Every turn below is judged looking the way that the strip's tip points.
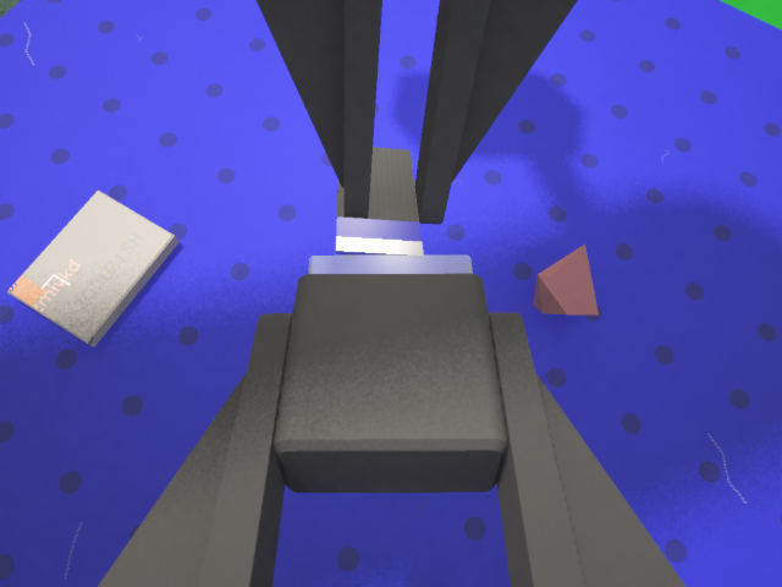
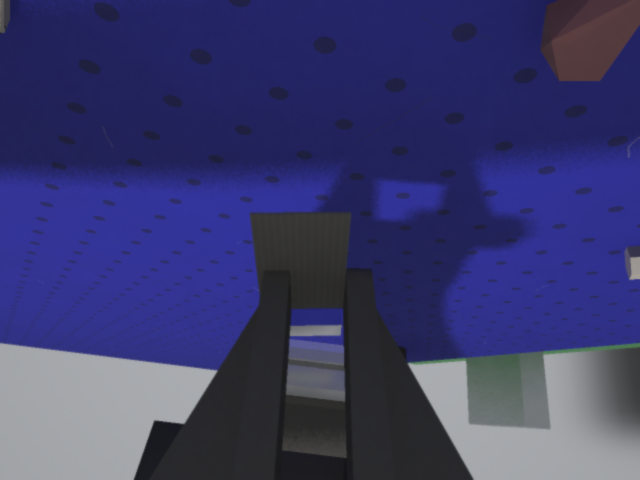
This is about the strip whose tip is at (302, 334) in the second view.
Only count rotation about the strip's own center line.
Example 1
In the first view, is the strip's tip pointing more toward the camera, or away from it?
Toward
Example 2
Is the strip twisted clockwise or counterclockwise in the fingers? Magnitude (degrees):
Counterclockwise, 2 degrees
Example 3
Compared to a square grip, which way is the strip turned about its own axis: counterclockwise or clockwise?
Counterclockwise
